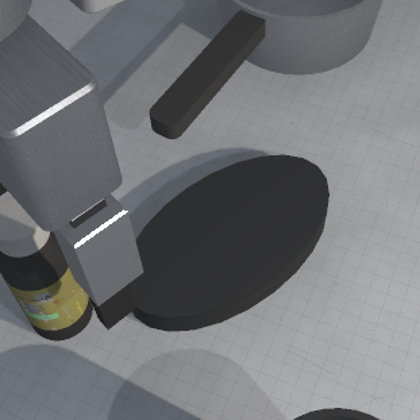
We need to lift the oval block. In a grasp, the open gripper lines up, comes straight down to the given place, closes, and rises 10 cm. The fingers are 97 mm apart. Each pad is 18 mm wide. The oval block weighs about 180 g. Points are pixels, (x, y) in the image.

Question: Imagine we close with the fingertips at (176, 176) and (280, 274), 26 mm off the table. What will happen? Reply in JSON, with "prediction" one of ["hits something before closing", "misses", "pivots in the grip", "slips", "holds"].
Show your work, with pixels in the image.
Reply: Way in: clear.
Between the pads: nothing. They close 6 mm short of it.
Answer: {"prediction": "misses"}
